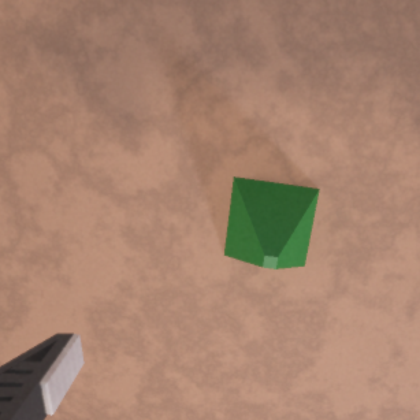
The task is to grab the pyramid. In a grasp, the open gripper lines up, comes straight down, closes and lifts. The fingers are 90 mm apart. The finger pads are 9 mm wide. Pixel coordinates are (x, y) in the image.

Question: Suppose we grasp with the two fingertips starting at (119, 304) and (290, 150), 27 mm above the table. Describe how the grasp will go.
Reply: The fingers miss it, and close on air.
